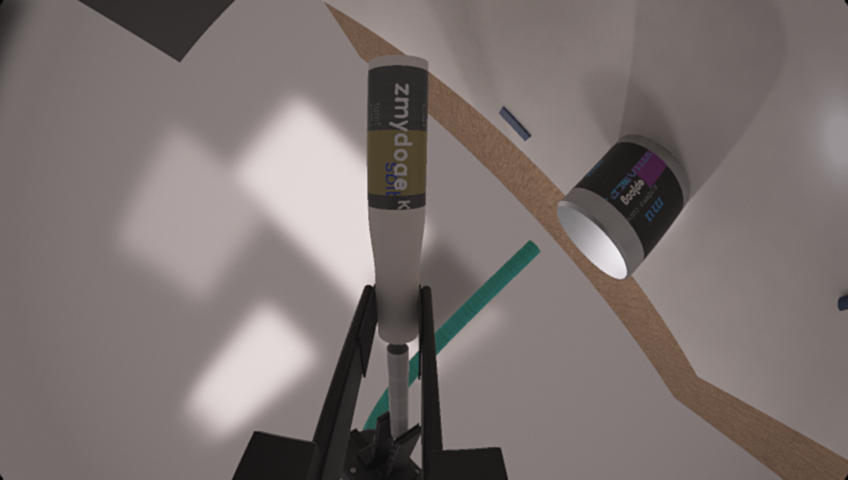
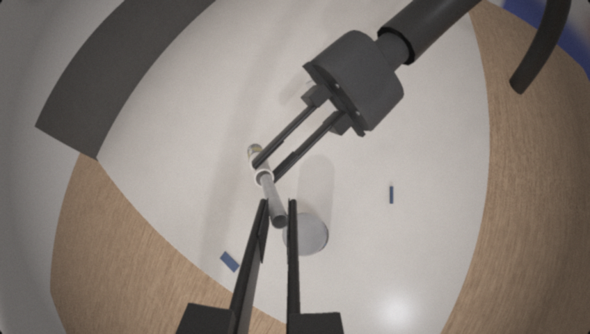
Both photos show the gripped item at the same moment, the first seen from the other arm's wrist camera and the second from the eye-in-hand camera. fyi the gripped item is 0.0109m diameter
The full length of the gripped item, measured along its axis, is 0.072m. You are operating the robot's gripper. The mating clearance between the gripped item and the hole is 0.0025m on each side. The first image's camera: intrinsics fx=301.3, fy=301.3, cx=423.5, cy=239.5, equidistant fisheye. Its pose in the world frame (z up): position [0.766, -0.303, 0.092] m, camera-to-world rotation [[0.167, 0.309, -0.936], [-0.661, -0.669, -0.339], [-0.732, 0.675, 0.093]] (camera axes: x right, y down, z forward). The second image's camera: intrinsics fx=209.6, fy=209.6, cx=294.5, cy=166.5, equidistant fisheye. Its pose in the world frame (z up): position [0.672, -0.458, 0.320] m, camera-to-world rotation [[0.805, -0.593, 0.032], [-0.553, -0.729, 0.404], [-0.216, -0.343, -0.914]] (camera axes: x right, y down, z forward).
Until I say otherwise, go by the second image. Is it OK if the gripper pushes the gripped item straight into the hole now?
Yes. It's lined up and straight, so push it straight in.
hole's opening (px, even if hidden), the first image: (398, 332)
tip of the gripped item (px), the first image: (397, 348)
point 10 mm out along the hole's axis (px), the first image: (398, 349)
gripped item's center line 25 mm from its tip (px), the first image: (398, 383)
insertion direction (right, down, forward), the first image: [0.02, -0.95, -0.31]
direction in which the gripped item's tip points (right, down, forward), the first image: [0.03, -0.95, -0.32]
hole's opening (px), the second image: (264, 178)
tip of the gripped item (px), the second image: (266, 179)
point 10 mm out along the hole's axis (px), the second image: (265, 182)
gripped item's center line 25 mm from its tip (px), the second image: (269, 190)
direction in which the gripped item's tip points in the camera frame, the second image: [-0.24, -0.29, 0.93]
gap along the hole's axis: 8 mm
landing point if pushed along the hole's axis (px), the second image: (265, 176)
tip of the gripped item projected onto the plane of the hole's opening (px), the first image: (397, 335)
